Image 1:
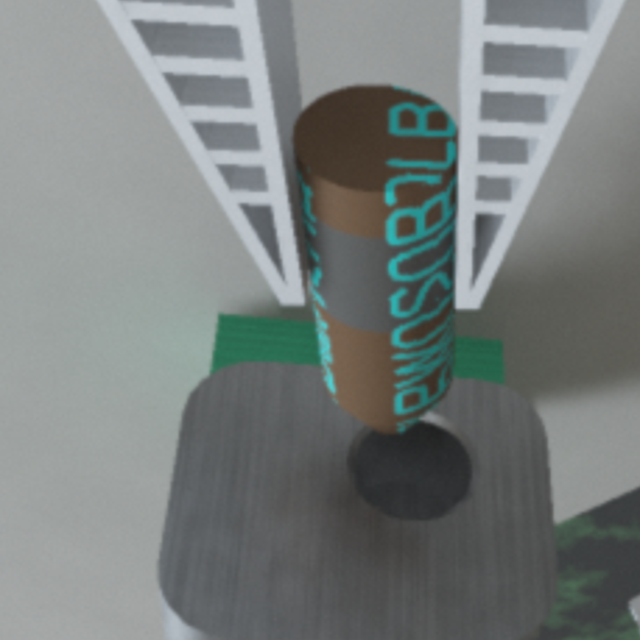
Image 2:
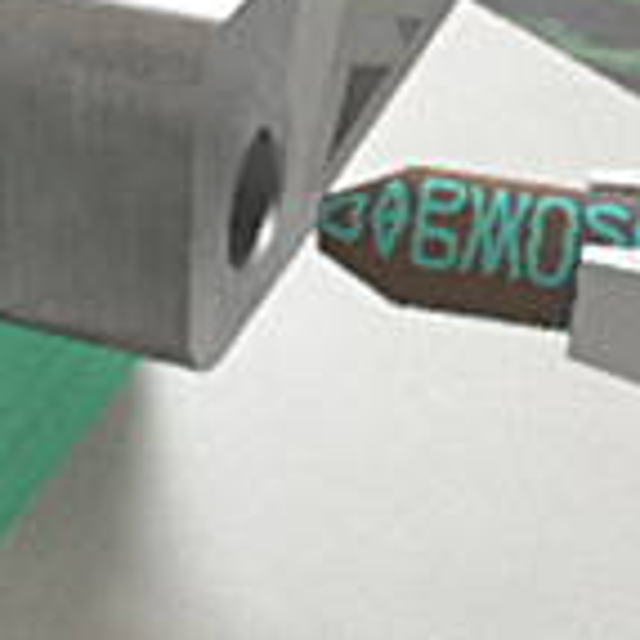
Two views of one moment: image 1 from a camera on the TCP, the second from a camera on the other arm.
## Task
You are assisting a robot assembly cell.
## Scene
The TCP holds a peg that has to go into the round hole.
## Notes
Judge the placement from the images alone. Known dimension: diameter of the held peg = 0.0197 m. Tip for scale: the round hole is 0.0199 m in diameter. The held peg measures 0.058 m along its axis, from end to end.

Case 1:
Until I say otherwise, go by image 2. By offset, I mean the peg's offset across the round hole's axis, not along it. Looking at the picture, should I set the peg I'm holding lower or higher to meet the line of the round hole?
higher
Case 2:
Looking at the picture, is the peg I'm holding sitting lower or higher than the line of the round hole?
lower
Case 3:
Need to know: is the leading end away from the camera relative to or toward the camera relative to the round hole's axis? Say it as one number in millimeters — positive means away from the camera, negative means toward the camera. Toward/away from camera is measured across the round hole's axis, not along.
6
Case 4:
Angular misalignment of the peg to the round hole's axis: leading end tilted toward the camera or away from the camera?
toward
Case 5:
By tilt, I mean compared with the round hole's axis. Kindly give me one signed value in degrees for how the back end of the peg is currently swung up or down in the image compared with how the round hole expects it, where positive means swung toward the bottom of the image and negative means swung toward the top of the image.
-4.0°
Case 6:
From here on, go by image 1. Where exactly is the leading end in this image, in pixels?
(391, 415)
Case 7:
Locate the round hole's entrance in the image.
(414, 463)
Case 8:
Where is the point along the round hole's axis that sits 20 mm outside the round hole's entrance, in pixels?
(431, 393)
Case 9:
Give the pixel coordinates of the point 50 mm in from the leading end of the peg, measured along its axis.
(379, 186)
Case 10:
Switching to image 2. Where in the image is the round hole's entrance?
(258, 199)
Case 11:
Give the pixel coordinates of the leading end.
(320, 222)
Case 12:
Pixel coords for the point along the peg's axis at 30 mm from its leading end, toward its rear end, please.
(537, 255)
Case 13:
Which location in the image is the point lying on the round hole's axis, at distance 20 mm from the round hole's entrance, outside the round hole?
(400, 231)
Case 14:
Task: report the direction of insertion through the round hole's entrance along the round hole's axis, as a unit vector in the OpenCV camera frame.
[-0.94, -0.23, 0.26]
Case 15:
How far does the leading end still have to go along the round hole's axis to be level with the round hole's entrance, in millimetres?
7 mm
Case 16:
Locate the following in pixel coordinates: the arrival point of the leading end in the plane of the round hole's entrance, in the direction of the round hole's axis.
(268, 211)
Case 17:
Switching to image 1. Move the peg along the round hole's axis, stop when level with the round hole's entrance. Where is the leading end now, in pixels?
(386, 440)
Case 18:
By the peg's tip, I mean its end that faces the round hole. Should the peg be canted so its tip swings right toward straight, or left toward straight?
Left
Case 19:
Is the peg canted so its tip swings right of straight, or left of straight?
Right
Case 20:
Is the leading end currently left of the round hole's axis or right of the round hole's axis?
left
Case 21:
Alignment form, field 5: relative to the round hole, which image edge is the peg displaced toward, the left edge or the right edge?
Left edge
